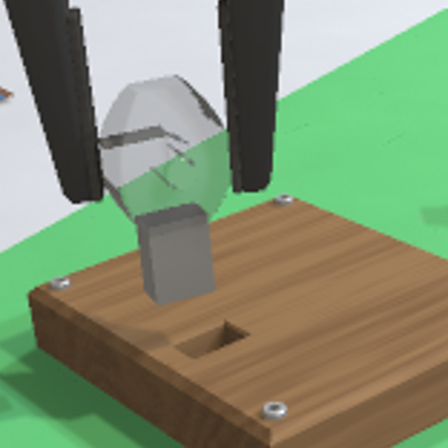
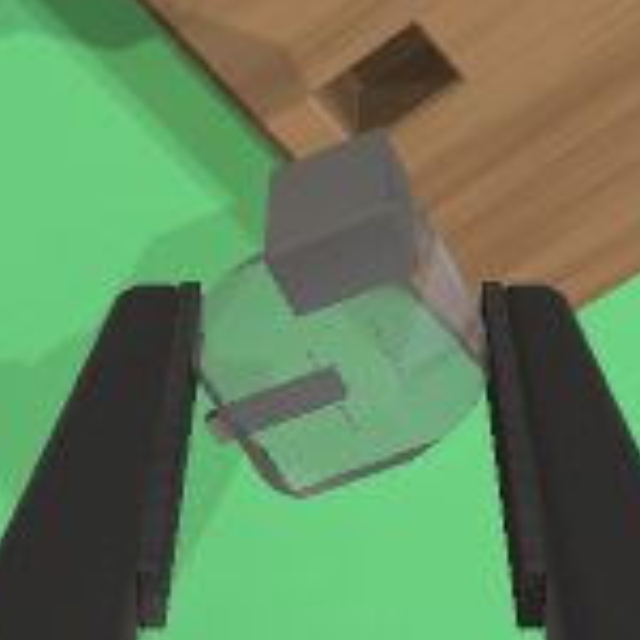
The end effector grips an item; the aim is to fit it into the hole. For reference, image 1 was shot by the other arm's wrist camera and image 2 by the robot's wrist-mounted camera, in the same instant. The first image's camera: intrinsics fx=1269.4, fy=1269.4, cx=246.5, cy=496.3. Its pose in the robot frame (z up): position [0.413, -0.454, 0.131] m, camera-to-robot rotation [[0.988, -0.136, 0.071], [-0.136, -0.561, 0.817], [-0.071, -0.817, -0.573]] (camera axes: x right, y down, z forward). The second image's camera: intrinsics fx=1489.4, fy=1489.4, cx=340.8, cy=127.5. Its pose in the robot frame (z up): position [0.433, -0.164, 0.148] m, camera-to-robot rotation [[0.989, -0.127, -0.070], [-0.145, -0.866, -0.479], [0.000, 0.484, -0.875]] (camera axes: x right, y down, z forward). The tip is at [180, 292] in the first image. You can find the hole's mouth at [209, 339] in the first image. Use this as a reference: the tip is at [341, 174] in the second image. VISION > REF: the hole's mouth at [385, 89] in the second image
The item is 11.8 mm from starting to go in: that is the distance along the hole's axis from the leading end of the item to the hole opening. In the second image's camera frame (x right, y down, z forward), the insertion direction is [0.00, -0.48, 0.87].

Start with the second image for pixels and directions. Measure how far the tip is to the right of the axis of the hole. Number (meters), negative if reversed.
-0.005

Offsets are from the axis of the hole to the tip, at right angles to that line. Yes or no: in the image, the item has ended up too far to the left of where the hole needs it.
Yes

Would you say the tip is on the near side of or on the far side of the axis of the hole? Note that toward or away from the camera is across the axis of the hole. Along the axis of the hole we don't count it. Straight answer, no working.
Far side

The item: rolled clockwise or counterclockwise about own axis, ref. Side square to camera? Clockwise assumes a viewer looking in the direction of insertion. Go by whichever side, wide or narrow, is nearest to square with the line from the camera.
Counterclockwise

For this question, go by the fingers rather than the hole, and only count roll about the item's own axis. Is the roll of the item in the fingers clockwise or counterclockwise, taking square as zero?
Counterclockwise

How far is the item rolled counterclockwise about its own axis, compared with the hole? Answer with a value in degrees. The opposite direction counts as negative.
-13

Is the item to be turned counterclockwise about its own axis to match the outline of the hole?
Yes
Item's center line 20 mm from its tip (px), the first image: [168, 191]
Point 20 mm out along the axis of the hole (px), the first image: [200, 244]
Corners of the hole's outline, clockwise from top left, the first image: [171, 343], [223, 321], [247, 334], [194, 357]
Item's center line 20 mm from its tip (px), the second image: [341, 297]
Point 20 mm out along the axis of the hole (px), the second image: [391, 192]
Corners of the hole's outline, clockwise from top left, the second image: [311, 97], [413, 25], [459, 80], [358, 149]
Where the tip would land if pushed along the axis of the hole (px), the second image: [341, 114]
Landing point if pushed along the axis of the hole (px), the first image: [186, 347]
